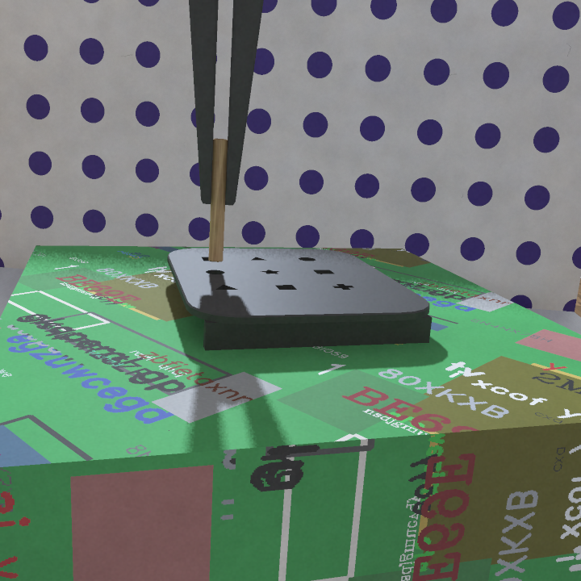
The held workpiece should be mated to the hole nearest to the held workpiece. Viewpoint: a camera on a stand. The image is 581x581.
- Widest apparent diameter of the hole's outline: 19 px
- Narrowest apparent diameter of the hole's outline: 4 px
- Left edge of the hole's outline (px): (205, 271)
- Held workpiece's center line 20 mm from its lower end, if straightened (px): (217, 197)
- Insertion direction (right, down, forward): [-0.06, 0.96, 0.26]
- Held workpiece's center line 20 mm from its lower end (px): (218, 197)
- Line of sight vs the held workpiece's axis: 83 deg
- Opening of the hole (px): (215, 272)
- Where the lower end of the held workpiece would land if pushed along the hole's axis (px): (215, 271)
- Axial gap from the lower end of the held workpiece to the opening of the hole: 3.2 mm

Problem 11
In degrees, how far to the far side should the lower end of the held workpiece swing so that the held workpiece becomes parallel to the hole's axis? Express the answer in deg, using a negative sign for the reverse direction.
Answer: 6
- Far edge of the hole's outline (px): (215, 270)
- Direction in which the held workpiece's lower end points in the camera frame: [-0.06, 0.99, 0.16]
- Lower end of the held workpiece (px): (215, 261)
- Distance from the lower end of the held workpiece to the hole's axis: 1.4 mm
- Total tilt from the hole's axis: 6 deg
